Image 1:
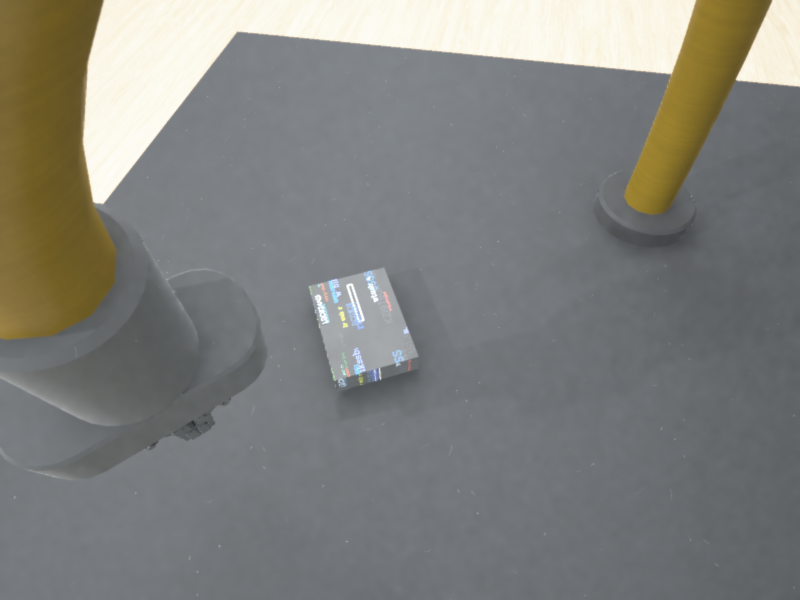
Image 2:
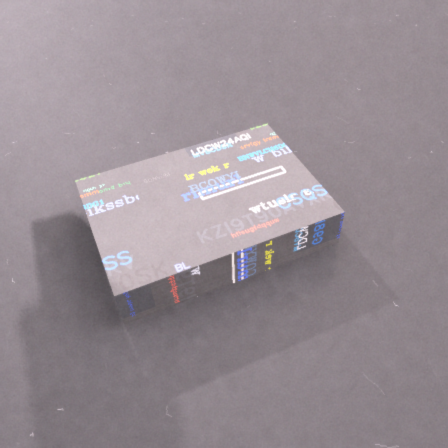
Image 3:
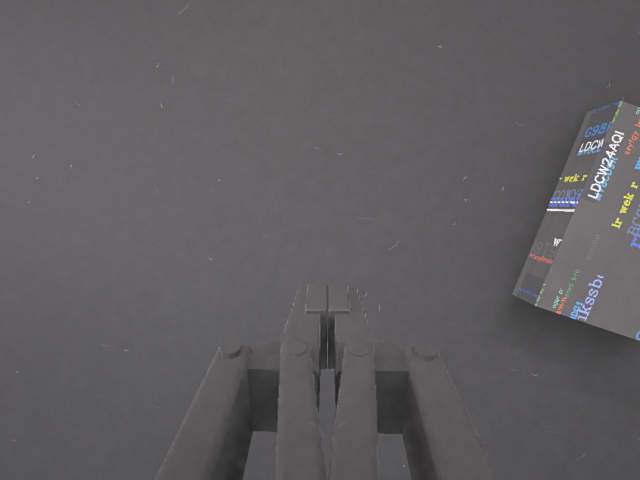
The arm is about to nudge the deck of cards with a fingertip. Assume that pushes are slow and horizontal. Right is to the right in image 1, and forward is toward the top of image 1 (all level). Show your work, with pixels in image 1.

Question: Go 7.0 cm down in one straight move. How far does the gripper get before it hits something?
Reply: Path of the gripper's tip: [194, 420] to [225, 458]
Height above the table: 5.7 cm to -1.3 cm
After 5.5 cm, a finger hits the table at [225, 464].
Answer: About 5.5 cm
